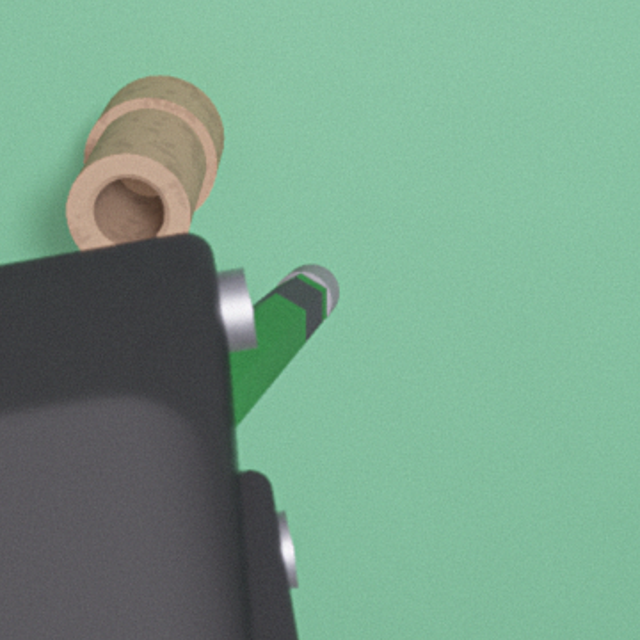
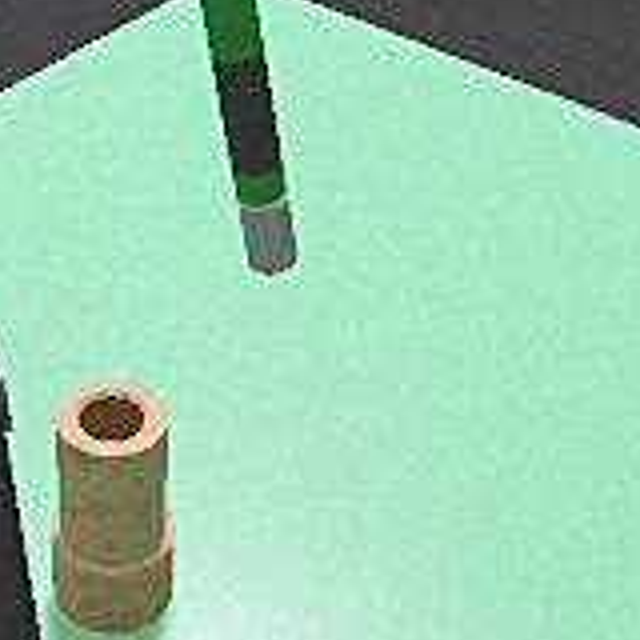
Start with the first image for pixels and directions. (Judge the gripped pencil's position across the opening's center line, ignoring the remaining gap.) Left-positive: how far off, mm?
-33 mm
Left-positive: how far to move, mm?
33 mm
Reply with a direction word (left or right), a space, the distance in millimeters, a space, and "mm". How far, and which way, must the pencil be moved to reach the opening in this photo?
left 33 mm
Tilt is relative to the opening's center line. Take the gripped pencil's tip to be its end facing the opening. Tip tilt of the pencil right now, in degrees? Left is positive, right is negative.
-8°
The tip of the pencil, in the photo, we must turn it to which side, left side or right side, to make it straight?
left
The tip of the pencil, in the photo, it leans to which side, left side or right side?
right
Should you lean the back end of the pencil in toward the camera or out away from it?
away
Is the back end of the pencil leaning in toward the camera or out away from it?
toward
